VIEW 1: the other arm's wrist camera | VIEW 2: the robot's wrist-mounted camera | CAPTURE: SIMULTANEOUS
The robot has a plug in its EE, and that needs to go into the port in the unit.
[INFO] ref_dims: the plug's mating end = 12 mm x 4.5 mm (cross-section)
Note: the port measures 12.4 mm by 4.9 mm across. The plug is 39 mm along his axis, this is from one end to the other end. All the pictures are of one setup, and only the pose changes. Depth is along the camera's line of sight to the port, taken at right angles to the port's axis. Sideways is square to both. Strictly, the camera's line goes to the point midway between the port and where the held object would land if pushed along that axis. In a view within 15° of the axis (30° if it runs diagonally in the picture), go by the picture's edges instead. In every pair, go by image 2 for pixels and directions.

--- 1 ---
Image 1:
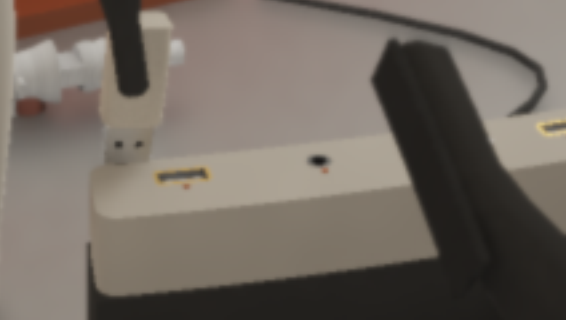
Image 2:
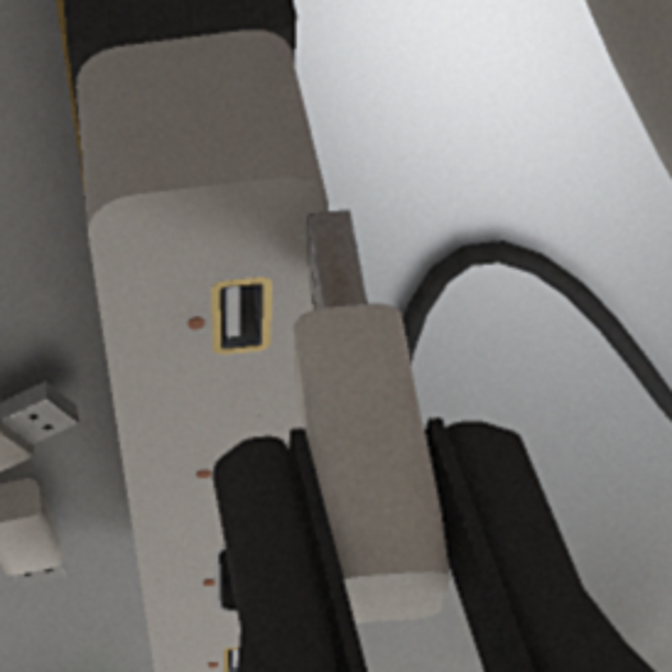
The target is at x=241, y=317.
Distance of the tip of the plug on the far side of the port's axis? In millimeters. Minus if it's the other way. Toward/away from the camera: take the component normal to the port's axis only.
-12.0
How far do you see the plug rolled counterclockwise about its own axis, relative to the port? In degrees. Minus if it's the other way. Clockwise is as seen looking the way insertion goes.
4

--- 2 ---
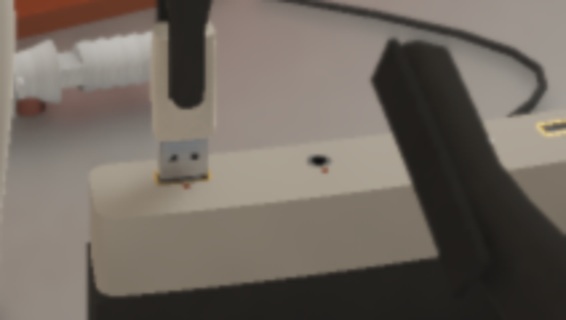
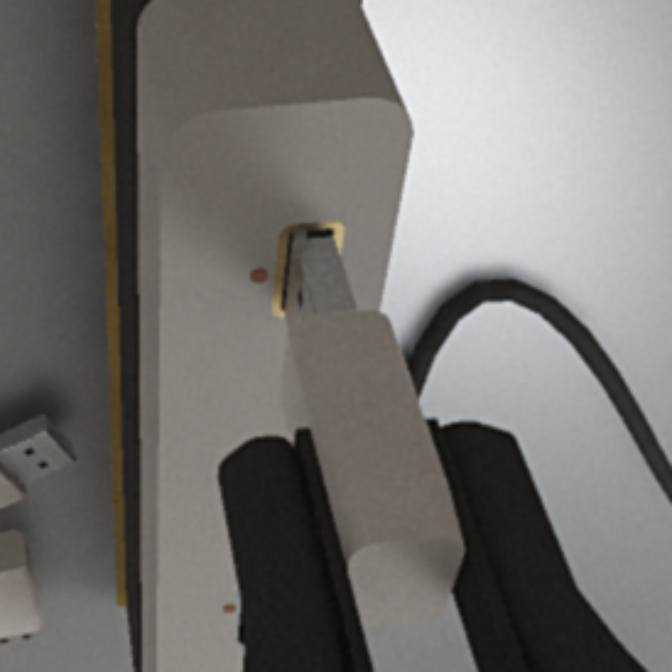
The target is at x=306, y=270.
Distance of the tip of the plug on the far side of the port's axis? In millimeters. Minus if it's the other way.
0.0
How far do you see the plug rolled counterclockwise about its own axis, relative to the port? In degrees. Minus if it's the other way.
0

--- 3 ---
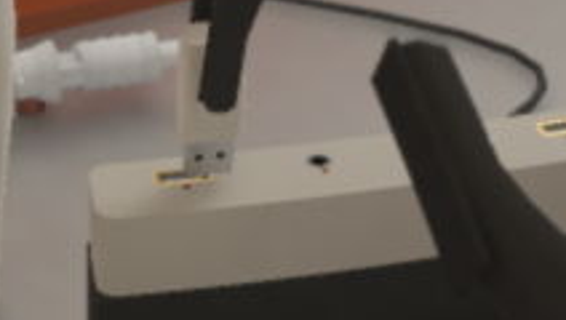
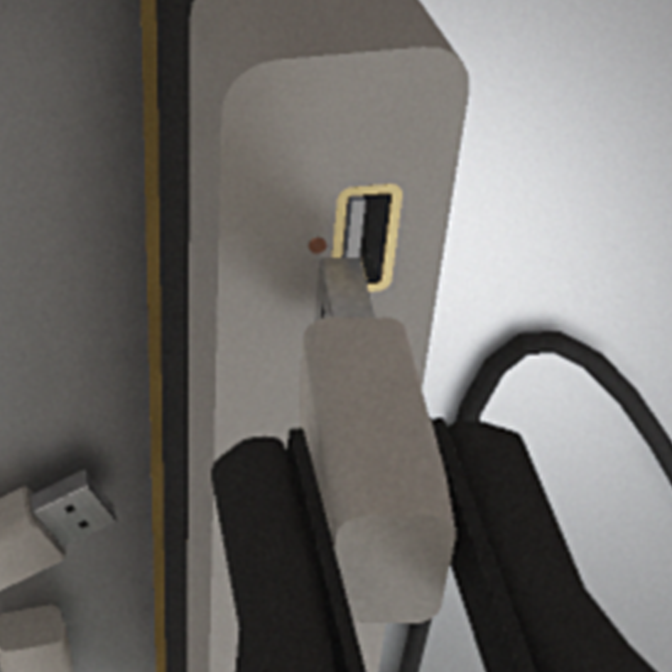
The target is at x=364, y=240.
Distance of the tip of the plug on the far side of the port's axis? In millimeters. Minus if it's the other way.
3.8
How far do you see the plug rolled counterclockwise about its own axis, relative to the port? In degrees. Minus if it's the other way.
0

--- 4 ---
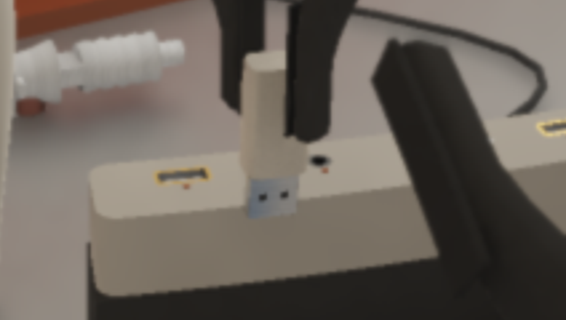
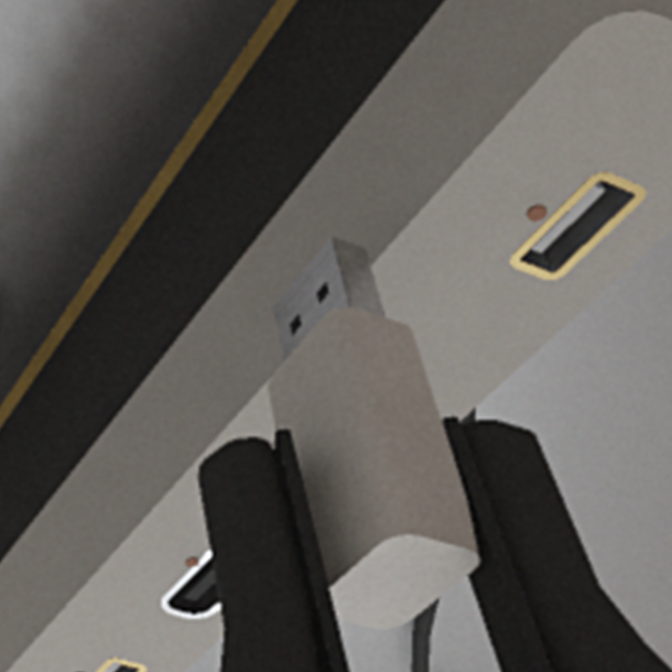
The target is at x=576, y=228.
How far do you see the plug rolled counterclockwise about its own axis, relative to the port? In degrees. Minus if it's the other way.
1

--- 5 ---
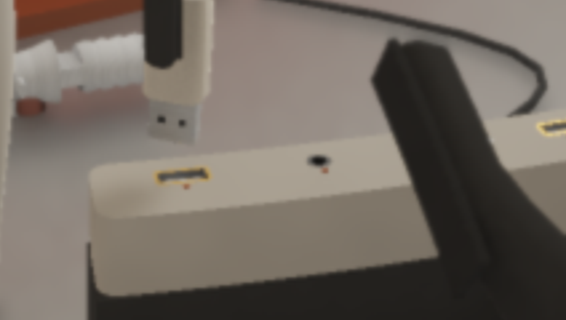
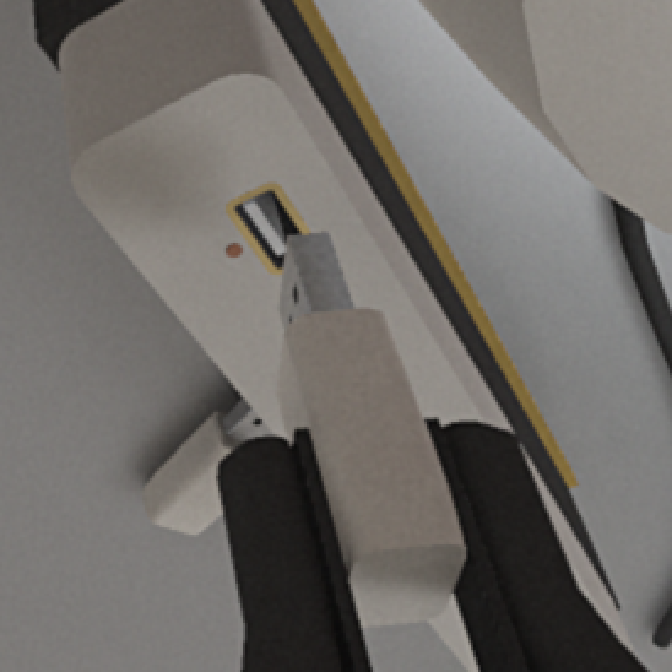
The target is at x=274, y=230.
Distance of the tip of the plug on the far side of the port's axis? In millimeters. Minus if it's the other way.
-2.5
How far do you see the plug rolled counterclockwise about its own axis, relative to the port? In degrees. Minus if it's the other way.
-28
